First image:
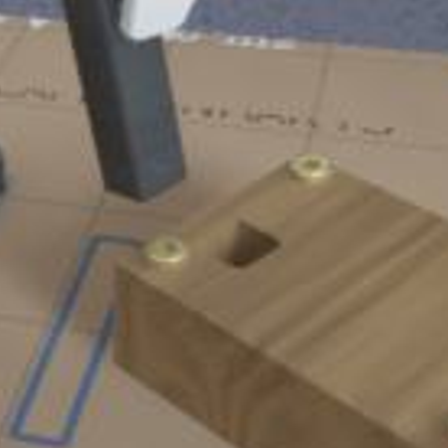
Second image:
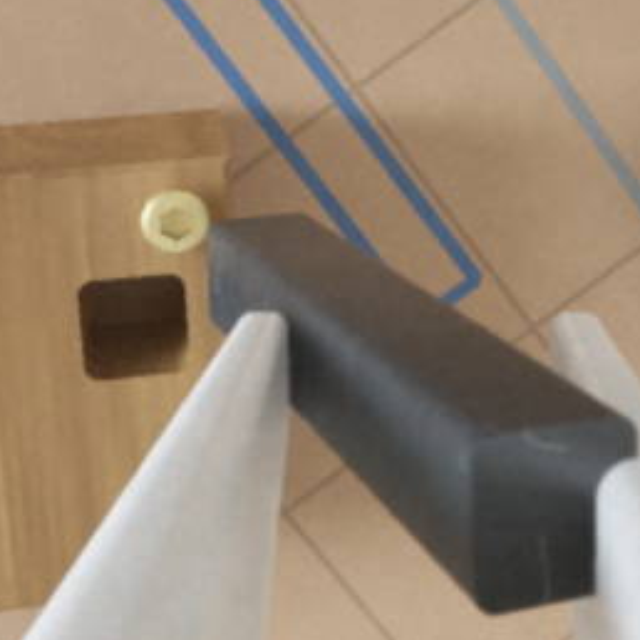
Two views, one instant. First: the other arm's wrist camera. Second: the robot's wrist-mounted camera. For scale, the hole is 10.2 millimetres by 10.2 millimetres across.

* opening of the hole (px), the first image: (236, 242)
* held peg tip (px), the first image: (145, 181)
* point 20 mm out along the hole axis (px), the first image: (245, 127)
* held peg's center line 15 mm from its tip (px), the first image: (127, 91)
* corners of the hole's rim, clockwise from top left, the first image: (189, 242), (234, 216), (285, 243), (240, 271)
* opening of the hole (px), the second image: (134, 327)
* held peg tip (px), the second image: (261, 269)
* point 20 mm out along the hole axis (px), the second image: (132, 413)
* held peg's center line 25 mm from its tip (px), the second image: (347, 341)
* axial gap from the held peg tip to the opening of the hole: 8.9 mm
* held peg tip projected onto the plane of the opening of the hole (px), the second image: (255, 240)
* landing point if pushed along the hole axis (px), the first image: (144, 230)
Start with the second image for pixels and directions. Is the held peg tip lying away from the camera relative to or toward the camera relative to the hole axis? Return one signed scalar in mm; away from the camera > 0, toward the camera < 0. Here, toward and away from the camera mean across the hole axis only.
-7.5
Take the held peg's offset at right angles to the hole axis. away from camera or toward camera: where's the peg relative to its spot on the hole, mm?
toward camera, 7.5 mm
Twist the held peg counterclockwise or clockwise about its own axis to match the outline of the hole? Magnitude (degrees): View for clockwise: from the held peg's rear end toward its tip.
counterclockwise, 2 degrees
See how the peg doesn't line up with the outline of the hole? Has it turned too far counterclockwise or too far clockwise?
clockwise
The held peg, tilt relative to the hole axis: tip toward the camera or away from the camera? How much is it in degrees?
away, 5 degrees
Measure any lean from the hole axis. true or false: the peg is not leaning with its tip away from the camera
false
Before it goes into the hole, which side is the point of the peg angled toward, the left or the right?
It's angled toward the left.
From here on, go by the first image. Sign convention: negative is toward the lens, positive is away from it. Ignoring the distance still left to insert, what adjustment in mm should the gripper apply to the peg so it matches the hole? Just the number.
-2.3
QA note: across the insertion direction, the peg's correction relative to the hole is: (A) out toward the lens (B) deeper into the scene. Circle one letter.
A
